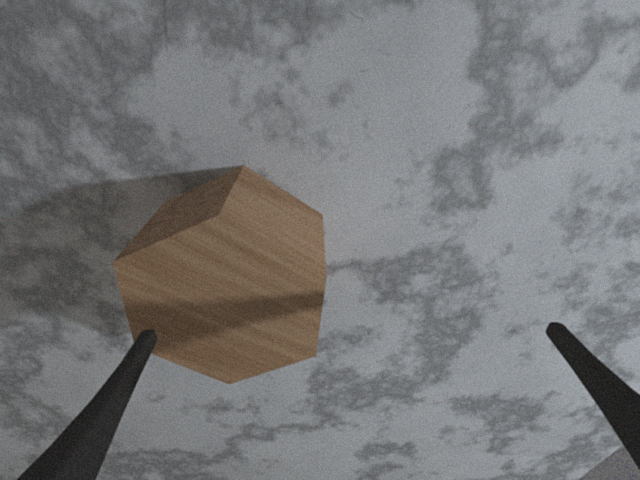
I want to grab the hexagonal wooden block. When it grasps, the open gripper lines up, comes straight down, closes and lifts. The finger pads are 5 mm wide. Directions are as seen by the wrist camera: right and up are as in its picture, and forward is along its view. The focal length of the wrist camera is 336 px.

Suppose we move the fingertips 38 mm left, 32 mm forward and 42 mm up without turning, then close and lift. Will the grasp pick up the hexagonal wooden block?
No

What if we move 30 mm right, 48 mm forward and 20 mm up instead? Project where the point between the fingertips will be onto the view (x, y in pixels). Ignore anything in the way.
(416, 247)

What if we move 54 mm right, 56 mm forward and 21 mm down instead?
(468, 345)

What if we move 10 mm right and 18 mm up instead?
(394, 259)

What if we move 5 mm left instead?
(335, 330)
